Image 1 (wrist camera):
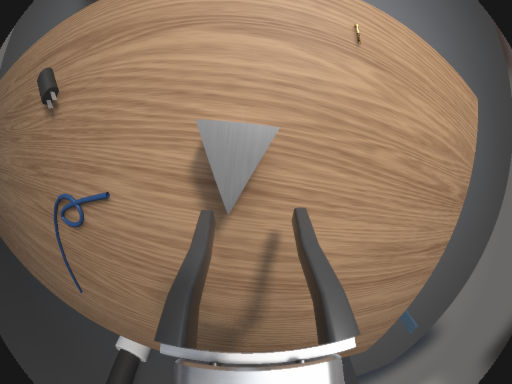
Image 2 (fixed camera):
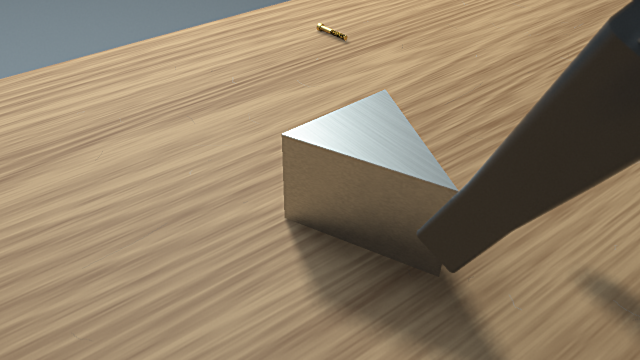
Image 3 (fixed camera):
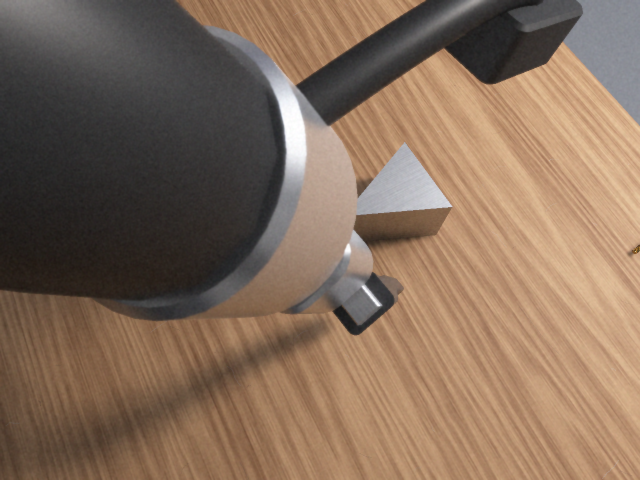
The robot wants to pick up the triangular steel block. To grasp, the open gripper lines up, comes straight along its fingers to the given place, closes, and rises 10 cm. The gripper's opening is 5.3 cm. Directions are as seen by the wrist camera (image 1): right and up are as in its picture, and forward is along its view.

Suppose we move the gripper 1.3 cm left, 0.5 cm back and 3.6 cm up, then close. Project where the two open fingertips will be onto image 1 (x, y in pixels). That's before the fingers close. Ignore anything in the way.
(194, 164) and (274, 161)

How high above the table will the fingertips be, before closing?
2.4 cm

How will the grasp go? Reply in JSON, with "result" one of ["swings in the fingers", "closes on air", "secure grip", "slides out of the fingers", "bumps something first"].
{"result": "secure grip"}

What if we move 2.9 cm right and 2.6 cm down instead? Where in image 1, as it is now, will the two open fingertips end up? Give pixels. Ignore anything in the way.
(256, 255) and (329, 249)

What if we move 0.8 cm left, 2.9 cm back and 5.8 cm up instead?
(191, 118) and (287, 114)
